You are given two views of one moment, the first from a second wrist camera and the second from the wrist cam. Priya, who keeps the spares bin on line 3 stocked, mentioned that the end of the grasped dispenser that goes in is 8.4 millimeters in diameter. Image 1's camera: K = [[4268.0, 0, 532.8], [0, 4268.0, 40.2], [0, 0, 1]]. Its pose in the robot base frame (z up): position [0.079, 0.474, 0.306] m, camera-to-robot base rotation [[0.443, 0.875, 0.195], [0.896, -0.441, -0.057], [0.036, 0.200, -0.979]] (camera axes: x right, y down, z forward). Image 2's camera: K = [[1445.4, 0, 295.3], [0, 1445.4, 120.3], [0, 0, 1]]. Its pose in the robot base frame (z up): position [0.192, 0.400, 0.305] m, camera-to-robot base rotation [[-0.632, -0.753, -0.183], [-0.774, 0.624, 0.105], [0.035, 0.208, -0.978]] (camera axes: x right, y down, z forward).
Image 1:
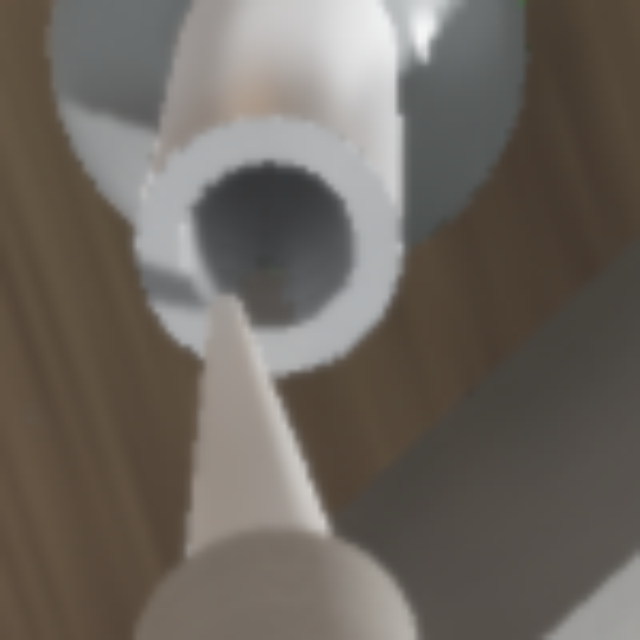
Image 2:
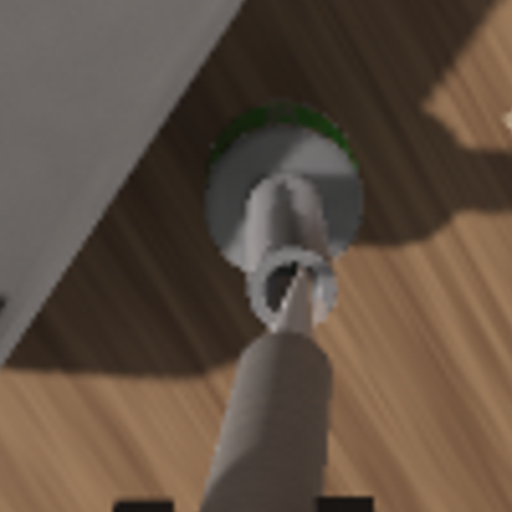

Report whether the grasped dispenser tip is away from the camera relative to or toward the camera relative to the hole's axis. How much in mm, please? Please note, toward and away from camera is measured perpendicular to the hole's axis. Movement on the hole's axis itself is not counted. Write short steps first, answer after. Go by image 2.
Image 2: leading end at (303, 271), hole at (292, 290)
Image 1: leading end at (224, 308), hole at (268, 246)
Let g be the gap along the axis, d the offset away from image 2's camera, and s the offset to the right in image 2
s ≈ 2.0 mm
In image 2 it looks -2.8 mm out along the axis: 0.32 g + 0.95 d - 0.01 s = -2.8
In image 1 it looks 3.6 mm out along the axis: 0.25 g - 0.97 d - 0.01 s = 3.6
Solving: g = 1.4 mm, d = -3.4 mm
Final answer: 3.4 mm toward
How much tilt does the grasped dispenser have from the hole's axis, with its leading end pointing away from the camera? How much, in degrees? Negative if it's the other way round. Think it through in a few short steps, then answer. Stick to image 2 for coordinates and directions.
If it were straight, the grasped dispenser would be seen about 18° from end-on
It's seen about 16° from end-on
Its back end leans 18 - 16 = 2° toward the camera, so its leading end points away from the camera
Final answer: 2
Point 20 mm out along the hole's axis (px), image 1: (259, 345)
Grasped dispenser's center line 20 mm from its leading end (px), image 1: (242, 433)
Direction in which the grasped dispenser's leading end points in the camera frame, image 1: [-0.11, -0.25, 0.96]
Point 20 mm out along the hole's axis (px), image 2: (297, 333)
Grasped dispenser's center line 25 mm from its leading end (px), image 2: (294, 319)
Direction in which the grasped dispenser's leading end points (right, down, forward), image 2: [0.05, -0.17, 0.98]
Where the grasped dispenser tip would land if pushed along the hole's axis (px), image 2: (302, 269)
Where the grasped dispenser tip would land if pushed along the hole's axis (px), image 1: (225, 302)
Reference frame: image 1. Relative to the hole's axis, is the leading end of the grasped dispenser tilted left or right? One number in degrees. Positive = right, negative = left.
-4
